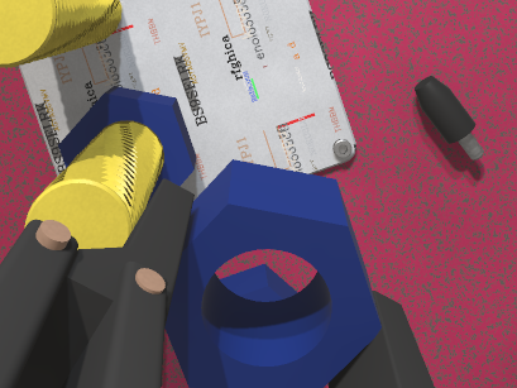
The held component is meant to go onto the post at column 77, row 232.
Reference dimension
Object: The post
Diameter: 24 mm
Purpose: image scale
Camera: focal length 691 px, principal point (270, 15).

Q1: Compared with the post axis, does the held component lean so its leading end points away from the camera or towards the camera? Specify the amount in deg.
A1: towards, 10.8°
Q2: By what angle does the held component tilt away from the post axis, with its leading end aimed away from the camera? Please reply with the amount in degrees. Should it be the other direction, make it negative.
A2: -10.8
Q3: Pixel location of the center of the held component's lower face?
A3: (266, 251)
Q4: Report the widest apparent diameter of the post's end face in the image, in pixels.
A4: 102 px
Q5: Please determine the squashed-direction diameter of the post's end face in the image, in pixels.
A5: 99 px
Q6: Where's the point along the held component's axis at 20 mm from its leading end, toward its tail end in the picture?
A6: (266, 307)
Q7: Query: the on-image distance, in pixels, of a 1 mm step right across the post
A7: 4.7
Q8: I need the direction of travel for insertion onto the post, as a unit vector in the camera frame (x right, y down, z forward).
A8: [-0.07, -0.01, 1.00]
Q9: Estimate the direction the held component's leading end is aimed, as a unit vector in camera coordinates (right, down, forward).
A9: [-0.01, -0.19, 0.98]
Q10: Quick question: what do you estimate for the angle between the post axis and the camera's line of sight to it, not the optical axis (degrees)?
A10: 21.1°
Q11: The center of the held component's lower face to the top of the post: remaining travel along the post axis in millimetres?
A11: 3.9 mm
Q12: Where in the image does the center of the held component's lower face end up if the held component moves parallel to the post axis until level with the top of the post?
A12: (265, 244)
